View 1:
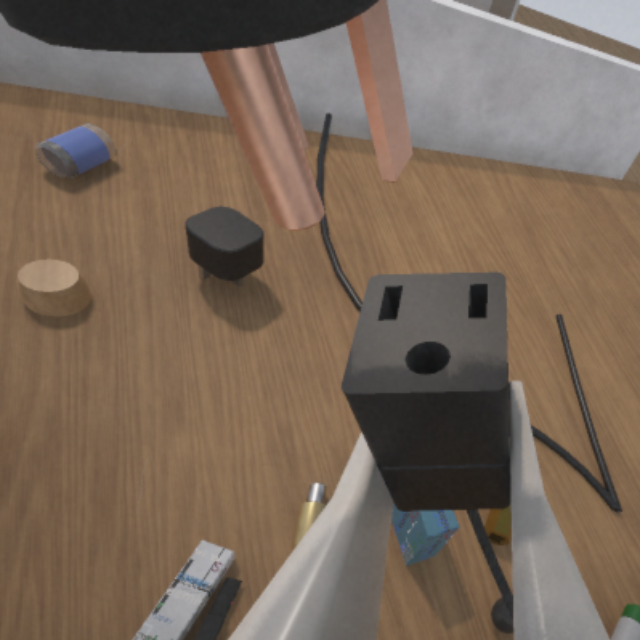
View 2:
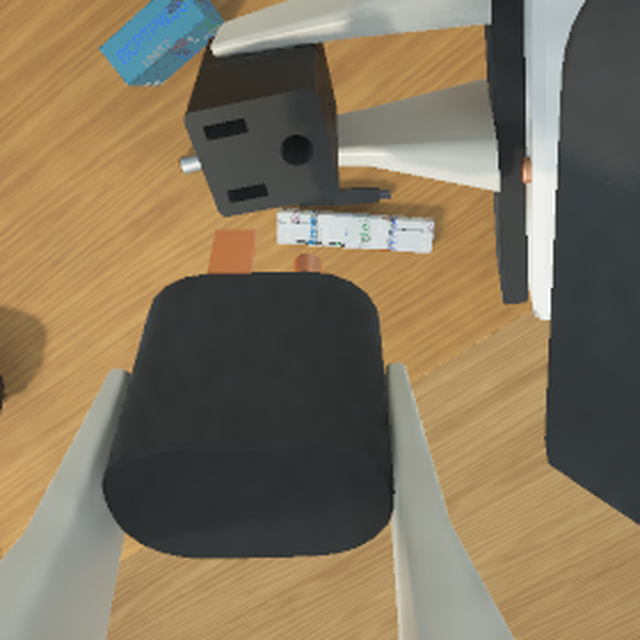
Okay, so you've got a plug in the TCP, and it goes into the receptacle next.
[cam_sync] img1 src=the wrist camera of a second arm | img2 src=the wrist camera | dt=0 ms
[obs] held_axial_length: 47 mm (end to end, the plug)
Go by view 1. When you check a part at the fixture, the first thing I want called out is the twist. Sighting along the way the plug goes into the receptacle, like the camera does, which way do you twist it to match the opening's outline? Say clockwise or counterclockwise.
counterclockwise
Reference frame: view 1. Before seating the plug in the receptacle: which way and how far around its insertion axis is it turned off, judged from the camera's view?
clockwise 11°
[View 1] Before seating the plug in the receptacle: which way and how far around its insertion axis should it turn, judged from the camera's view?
counterclockwise 11°
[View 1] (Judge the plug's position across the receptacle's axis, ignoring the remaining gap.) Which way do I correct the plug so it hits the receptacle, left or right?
right
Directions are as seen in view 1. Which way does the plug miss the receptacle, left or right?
left
